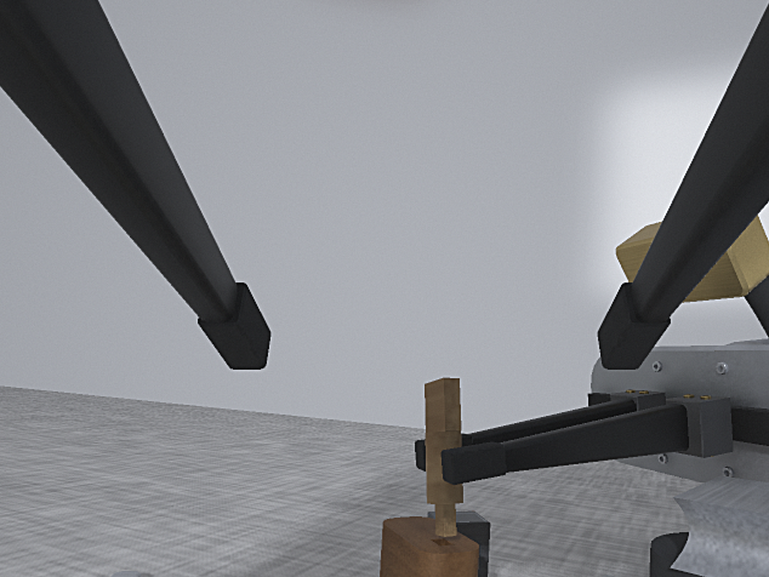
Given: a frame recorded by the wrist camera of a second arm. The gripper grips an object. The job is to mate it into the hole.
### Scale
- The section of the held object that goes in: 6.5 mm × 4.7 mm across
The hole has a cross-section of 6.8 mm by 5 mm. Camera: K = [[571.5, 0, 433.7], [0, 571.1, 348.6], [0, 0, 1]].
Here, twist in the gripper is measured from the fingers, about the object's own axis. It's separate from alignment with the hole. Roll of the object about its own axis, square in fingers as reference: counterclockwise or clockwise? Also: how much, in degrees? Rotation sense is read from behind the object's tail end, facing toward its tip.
Unclear from this view: somewhere between 7.0° clockwise and 23.0° counterclockwise. A closer look or another angle would help.
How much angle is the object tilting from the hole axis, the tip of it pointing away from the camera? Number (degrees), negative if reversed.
-8.8
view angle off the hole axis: 73.5°
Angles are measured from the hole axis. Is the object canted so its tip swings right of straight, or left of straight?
Right
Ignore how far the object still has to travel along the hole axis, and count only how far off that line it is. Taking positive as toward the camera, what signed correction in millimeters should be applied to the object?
-2.3 mm
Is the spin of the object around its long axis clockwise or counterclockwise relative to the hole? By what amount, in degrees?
Unclear from this view: somewhere between 9.0° clockwise and 21.0° counterclockwise. I'd look again from closer, or from another side.
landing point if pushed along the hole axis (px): x=445, y=544
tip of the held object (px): x=446, y=535
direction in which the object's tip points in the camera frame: [0.03, 0.98, -0.19]
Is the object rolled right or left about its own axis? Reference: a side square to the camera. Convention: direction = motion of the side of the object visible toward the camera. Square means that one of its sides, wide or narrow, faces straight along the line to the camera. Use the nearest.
right
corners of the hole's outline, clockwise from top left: x=431, y=539, x=444, y=538, x=453, y=544, x=440, y=545
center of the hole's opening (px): x=442, y=542
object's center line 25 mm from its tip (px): x=443, y=460
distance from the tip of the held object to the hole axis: 2.6 mm
